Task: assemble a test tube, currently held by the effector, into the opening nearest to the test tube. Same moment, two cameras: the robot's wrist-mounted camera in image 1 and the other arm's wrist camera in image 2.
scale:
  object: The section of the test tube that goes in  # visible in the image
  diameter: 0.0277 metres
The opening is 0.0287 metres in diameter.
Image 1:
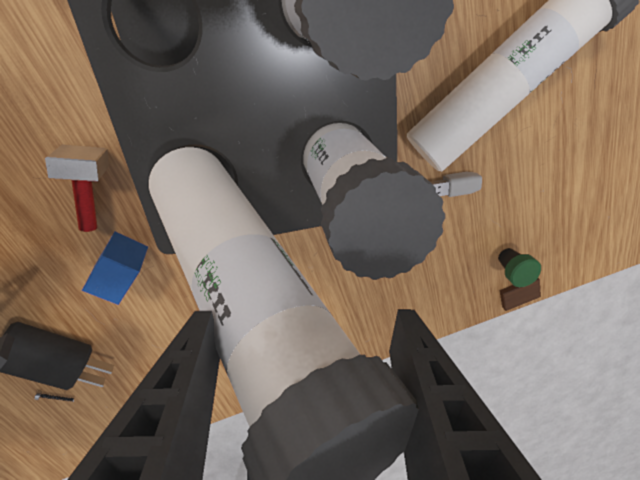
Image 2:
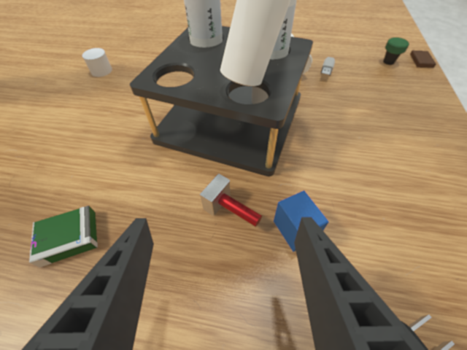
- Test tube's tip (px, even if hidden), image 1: (187, 181)
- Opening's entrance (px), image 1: (198, 182)
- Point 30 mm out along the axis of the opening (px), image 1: (192, 215)
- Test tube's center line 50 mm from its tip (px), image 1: (233, 261)
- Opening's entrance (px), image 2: (248, 89)
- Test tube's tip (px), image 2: (240, 77)
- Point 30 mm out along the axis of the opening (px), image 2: (250, 45)
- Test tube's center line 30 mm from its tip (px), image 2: (255, 26)
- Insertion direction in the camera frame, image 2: [0.02, 0.59, 0.81]
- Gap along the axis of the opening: 10 mm
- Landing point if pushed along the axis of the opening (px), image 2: (240, 90)
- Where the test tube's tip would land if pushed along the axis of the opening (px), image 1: (189, 172)

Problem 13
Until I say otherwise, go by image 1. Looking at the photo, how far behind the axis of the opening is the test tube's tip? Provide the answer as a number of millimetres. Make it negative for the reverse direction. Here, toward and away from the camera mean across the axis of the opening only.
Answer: -4

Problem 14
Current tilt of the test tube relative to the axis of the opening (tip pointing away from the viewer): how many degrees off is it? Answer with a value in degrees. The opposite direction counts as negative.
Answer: -3

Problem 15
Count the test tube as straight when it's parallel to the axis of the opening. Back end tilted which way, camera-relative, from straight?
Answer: Away from the camera.

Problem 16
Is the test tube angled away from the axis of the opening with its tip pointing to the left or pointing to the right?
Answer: Left
